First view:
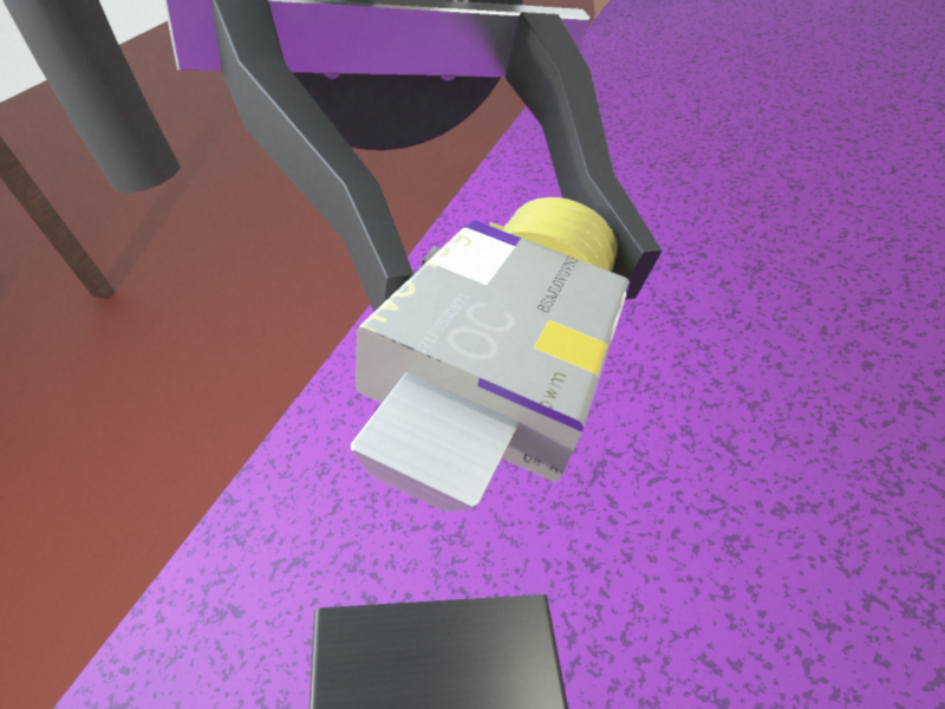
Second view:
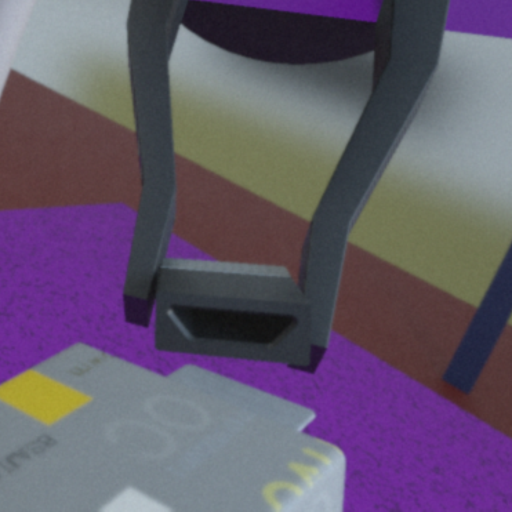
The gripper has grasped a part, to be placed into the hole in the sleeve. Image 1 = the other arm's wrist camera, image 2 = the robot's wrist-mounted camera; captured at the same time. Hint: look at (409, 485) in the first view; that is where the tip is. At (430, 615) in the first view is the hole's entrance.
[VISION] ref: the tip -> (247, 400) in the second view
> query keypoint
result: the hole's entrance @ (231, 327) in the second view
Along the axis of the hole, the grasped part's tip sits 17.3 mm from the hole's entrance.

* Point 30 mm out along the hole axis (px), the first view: (415, 387)
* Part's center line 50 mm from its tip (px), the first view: (536, 283)
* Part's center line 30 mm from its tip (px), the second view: (113, 504)
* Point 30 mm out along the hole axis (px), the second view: (251, 410)
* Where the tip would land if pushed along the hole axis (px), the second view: (236, 354)
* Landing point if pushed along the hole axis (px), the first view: (416, 628)
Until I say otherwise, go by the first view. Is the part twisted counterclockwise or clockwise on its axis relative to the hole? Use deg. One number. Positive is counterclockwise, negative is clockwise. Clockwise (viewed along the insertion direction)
-2
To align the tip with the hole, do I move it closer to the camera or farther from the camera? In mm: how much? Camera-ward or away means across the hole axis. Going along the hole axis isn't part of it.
Closer, 3.9 mm
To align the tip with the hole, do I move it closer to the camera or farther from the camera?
Closer
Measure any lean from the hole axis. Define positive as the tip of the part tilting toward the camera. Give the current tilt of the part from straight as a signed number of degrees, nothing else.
9
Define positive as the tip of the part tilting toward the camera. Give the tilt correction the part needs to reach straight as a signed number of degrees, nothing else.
-9
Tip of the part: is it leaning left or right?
Left.
